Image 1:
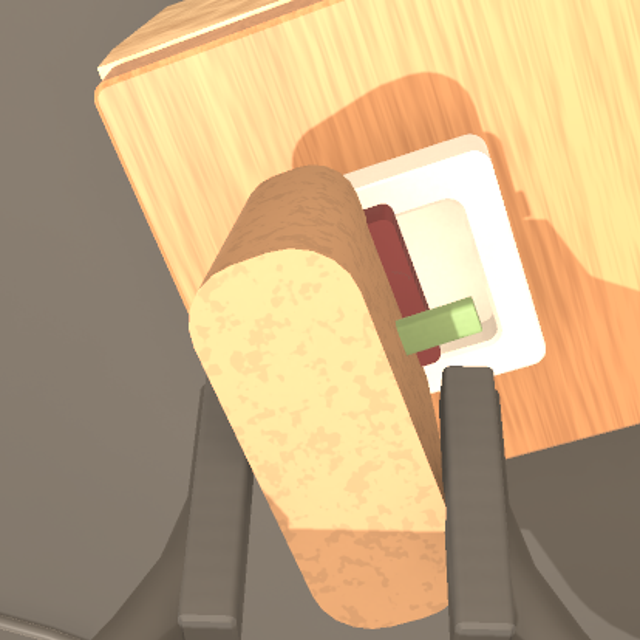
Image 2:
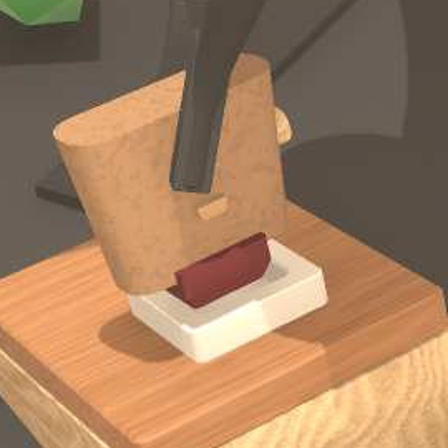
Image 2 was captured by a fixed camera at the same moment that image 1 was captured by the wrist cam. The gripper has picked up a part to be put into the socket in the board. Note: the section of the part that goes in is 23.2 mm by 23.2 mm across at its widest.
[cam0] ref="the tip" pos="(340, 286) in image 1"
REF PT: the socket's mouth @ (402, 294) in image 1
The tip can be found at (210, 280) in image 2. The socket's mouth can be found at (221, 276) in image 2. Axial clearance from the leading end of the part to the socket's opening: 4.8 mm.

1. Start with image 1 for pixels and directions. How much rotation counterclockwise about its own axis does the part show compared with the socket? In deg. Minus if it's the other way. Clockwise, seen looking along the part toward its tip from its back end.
1
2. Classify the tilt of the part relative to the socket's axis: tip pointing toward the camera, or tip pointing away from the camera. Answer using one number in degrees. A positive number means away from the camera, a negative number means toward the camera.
0
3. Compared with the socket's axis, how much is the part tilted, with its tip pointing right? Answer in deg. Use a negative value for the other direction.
-1
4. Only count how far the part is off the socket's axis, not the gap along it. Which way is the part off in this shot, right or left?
It's off to the left.
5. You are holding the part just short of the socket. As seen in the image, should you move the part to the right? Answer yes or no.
Yes
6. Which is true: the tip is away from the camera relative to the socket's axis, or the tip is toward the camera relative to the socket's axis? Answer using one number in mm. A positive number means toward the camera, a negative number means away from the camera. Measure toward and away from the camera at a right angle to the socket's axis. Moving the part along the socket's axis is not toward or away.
3.6
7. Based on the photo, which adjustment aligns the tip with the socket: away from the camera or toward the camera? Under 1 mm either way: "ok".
Away
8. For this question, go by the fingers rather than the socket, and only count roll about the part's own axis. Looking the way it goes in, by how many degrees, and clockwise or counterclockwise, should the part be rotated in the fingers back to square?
It should be rotated 21° clockwise back to square.
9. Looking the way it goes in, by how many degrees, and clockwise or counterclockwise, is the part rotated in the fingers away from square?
It's rotated 21° counterclockwise away from square.
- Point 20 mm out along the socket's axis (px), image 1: (406, 355)
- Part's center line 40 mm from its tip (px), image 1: (336, 424)
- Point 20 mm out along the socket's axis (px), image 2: (203, 202)
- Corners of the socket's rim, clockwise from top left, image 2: (154, 279), (239, 240), (290, 272), (202, 313)
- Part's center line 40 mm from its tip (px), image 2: (170, 125)
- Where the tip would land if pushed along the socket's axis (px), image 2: (214, 297)
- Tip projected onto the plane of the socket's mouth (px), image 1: (341, 272)
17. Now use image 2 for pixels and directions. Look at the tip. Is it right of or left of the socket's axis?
Left
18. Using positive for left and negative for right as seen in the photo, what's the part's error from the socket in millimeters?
+2.9 mm
